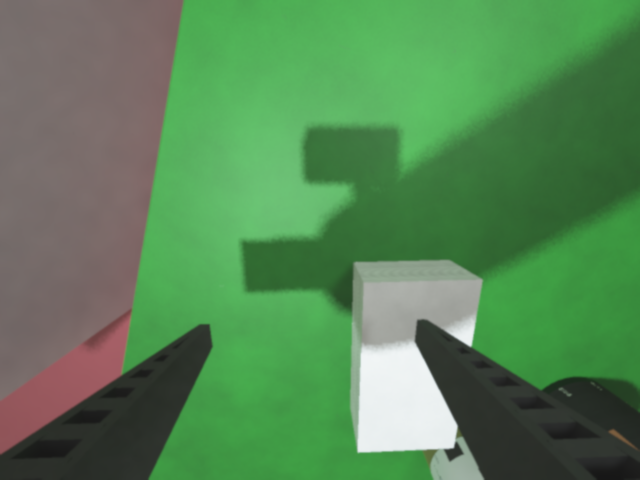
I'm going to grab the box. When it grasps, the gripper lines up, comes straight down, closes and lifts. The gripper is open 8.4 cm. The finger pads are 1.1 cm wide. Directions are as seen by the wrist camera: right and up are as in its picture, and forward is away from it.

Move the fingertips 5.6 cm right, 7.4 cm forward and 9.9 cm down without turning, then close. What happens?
It's held firmly, and lifts cleanly.

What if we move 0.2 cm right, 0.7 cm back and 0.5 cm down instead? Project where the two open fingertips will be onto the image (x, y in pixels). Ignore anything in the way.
(209, 355) and (428, 349)

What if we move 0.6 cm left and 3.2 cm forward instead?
(227, 311) and (381, 308)

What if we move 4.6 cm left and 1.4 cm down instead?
(97, 370) and (304, 364)
